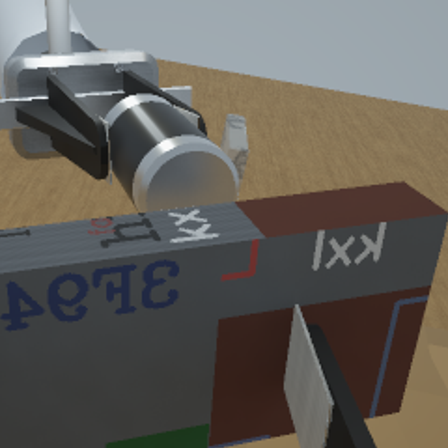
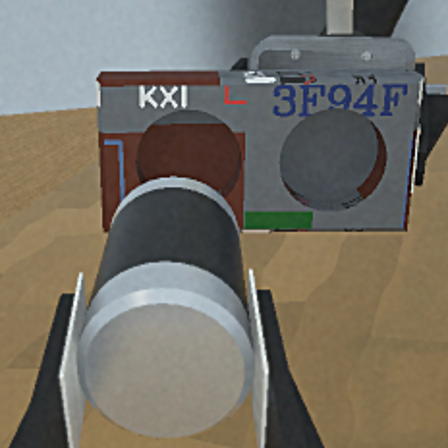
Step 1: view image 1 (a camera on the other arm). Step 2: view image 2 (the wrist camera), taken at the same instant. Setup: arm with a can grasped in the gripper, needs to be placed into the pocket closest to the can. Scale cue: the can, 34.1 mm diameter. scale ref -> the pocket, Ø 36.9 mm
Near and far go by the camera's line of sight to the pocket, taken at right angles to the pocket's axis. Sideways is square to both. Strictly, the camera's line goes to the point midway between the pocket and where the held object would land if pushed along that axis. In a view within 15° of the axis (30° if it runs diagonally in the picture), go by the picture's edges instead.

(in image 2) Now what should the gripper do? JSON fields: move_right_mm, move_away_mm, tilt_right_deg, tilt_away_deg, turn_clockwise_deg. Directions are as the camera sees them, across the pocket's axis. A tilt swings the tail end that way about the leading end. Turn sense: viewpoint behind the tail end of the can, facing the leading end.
{"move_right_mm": 3.9, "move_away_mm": -2.2, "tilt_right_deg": 1, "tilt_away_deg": -3, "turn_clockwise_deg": 0}

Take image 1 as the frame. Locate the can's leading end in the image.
(191, 195)

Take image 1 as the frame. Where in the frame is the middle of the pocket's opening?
(262, 299)

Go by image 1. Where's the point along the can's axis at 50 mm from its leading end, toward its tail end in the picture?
(150, 146)

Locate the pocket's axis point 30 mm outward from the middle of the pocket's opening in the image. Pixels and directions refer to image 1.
(218, 241)

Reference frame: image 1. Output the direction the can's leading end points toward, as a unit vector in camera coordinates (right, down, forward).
[0.24, 0.45, -0.86]

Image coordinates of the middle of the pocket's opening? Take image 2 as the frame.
(188, 162)

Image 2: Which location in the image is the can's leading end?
(174, 234)

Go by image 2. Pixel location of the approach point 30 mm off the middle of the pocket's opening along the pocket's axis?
(188, 188)

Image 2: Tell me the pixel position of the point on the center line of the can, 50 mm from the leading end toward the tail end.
(167, 333)

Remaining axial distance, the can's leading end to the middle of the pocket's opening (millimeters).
64.0 mm

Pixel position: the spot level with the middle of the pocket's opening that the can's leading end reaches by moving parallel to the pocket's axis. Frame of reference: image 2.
(177, 168)

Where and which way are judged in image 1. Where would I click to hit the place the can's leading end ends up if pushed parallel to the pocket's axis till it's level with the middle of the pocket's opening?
(276, 304)
